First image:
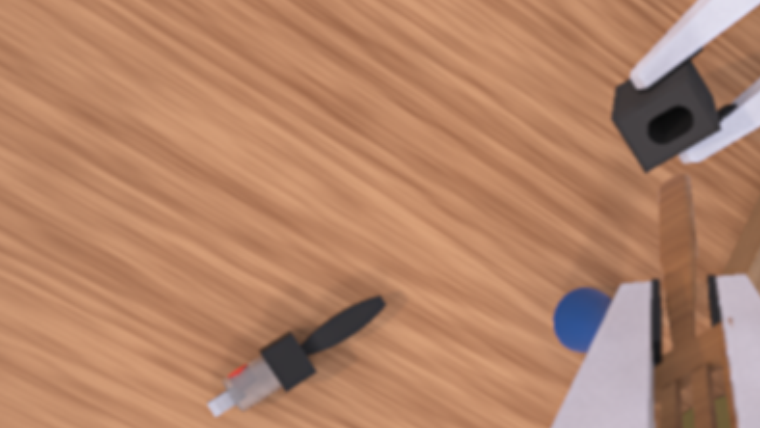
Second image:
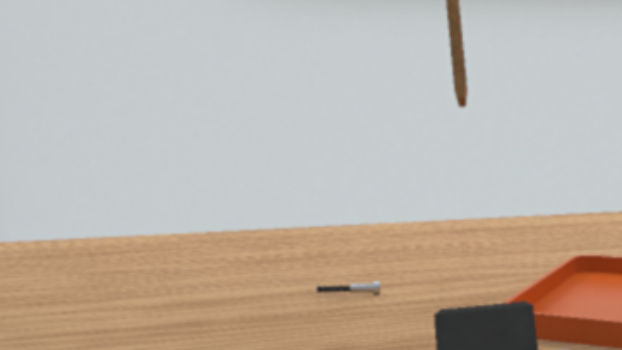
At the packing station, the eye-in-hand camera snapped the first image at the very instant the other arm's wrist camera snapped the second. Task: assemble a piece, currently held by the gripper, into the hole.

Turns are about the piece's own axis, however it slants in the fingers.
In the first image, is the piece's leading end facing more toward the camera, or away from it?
Away

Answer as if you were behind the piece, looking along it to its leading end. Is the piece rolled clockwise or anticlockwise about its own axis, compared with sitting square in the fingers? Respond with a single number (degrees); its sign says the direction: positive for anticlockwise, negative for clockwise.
27

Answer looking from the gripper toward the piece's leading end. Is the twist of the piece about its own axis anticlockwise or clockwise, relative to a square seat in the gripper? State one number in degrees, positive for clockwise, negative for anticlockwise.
-27

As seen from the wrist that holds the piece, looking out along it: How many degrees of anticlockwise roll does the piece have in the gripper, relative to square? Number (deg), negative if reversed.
27

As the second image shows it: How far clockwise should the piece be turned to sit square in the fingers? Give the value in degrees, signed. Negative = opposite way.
-27
